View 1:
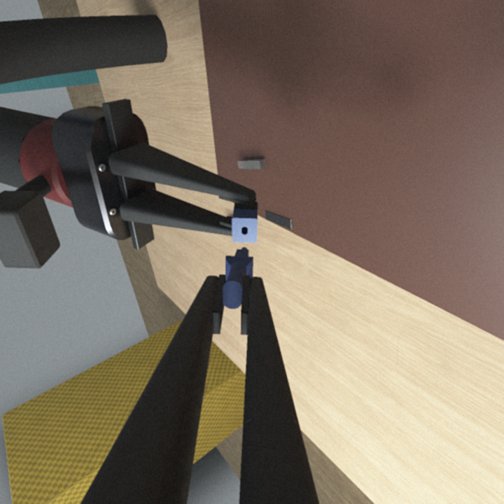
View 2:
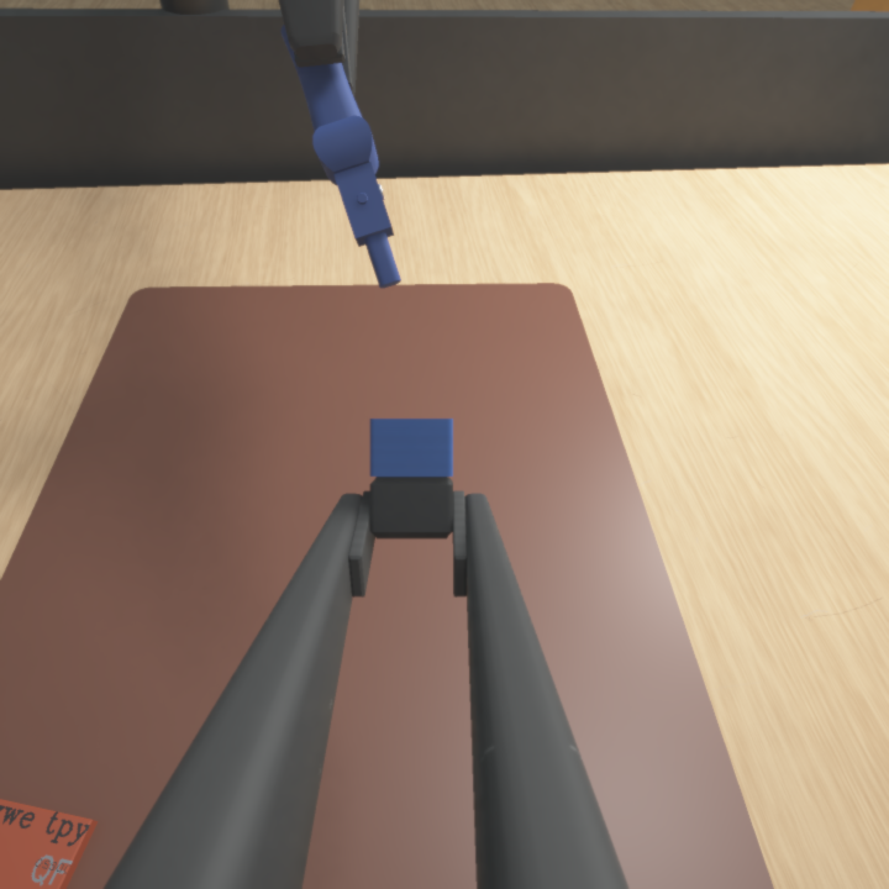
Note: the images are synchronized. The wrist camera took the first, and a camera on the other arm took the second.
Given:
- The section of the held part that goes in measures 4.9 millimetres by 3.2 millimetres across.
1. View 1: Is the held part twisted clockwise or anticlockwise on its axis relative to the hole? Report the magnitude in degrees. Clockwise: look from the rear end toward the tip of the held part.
Unclear from this view: probably between 11.0° clockwise and 18.0° anticlockwise. A closer look or another angle would help.
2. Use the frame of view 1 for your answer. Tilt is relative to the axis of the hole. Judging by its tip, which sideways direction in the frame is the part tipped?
Right
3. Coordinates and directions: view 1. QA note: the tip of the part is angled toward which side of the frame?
Right
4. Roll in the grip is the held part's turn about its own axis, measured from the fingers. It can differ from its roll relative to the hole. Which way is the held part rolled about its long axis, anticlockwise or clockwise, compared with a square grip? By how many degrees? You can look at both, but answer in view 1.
Can't tell exactly from this view: probably between 11.0° clockwise and 18.0° anticlockwise. A closer look or another angle would help.
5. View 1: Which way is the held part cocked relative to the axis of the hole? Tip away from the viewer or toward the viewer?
Away
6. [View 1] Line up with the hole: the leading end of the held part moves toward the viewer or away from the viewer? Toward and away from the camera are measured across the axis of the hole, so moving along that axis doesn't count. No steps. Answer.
Away
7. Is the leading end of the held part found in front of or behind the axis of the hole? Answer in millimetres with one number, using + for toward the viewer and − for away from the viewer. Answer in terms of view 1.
4.9
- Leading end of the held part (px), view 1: (244, 251)
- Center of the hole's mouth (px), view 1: (244, 230)
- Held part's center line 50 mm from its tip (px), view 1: (234, 288)
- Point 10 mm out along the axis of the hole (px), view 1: (243, 239)
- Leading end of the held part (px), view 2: (390, 284)
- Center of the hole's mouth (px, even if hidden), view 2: (413, 420)
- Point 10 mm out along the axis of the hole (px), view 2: (413, 372)
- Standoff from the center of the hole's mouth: 28.8 mm
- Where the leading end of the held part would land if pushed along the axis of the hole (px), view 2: (390, 420)
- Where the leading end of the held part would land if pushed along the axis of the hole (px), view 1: (246, 223)
